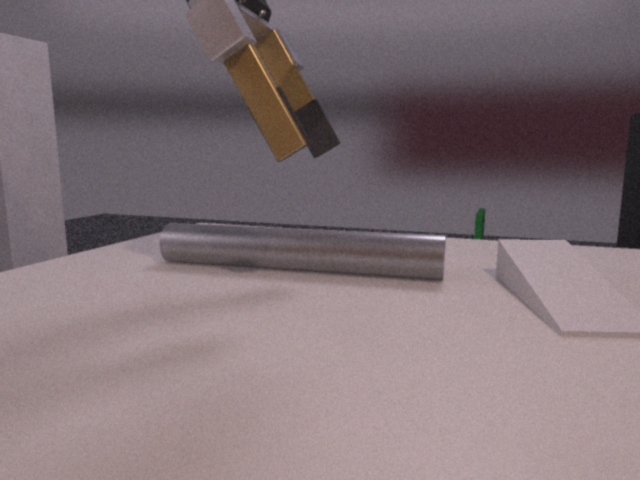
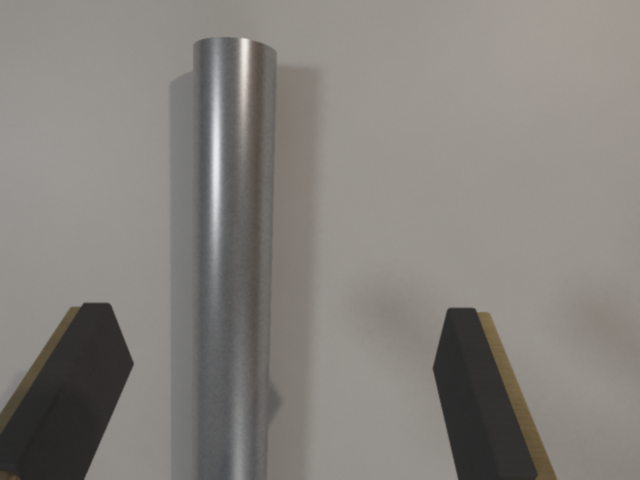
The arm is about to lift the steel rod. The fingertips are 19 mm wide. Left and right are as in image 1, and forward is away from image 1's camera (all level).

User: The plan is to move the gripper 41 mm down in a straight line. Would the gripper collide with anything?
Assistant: No.
